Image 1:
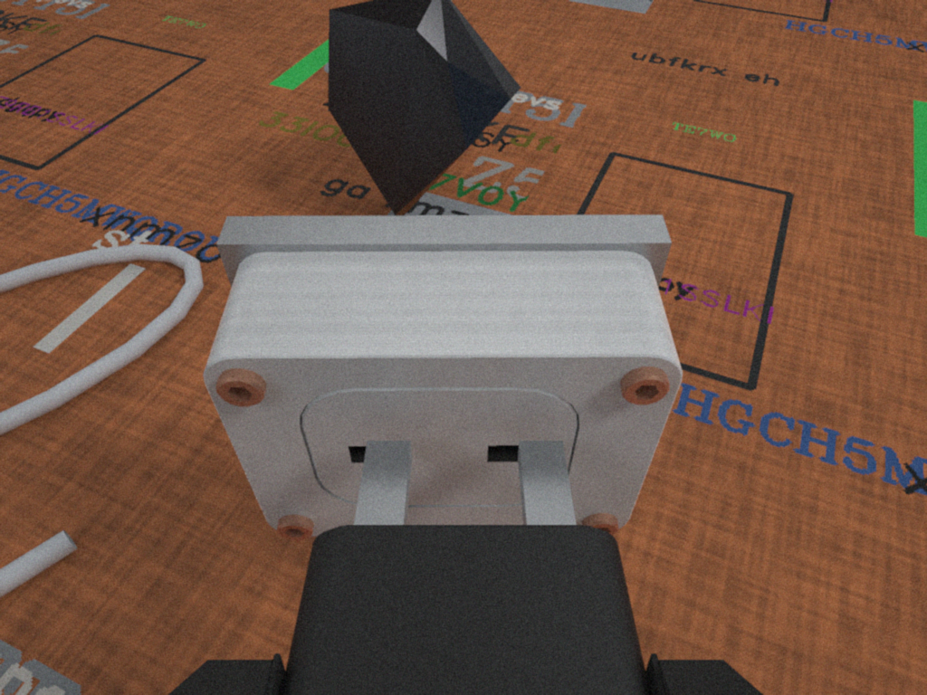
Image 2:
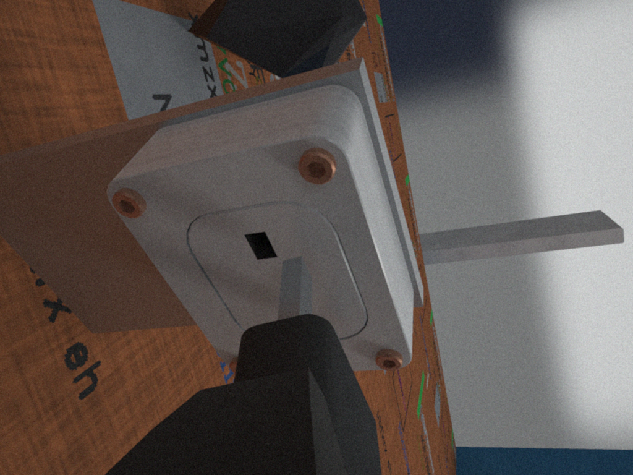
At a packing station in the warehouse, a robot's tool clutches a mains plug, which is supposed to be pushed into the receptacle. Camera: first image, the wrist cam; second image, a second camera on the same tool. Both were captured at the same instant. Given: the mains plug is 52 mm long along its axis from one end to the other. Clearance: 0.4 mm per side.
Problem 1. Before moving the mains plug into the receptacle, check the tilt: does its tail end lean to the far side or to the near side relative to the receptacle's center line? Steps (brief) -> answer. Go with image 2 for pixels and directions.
Tip at (314, 305)
10 mm back along its center line: (314, 341)
If it were straight, that would be at (306, 342)
The difference has a component of 3.0 px to the near side
At about 3.01 px/mm, that's 3.0 / 3.01 = 1.0 mm
Its tail end leans asin(1.0 / 10) = 6° that way, so its tip points to the far side
Answer: near side
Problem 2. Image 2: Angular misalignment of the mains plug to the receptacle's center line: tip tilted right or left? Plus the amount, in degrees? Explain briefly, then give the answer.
Tip at (314, 305)
10 mm back along its center line: (314, 341)
If it were straight, that would be at (306, 342)
The difference has a component of 7.9 px right
At about 5.04 px/mm, that's 7.9 / 5.04 = 1.6 mm
Its tail end leans asin(1.6 / 10) = 9° that way, so its tip points left
Answer: left, 9°
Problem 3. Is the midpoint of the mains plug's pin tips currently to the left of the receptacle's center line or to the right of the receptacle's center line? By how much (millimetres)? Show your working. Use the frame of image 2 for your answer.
Tip at (314, 305), receptacle at (279, 282)
Gap along the axis ≈ 4.1 mm
Pushed straight in, it lands at (318, 291)
Its miss has a component of 39.1 px right
Scale that way ≈ 4.5 px/mm
Offset = 39.1 / 4.5 = 8.7 mm
Answer: right, 8.7 mm
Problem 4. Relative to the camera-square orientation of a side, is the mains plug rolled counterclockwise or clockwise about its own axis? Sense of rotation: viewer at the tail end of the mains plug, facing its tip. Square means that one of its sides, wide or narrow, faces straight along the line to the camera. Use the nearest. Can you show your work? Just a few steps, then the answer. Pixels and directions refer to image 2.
Across its tip, its midline runs from (306, 307) to (323, 302)
Square to the camera, that would run from (305, 305) to (324, 305)
So it's rolled about 19° counterclockwise
Answer: counterclockwise
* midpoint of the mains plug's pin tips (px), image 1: (464, 448)
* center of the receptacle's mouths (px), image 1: (441, 454)
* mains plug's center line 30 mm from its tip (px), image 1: (465, 641)
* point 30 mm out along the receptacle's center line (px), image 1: (437, 649)
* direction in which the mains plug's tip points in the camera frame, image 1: [0.00, -0.60, 0.80]
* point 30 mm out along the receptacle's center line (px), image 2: (239, 406)
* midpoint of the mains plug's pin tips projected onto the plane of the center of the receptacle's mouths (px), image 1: (464, 425)
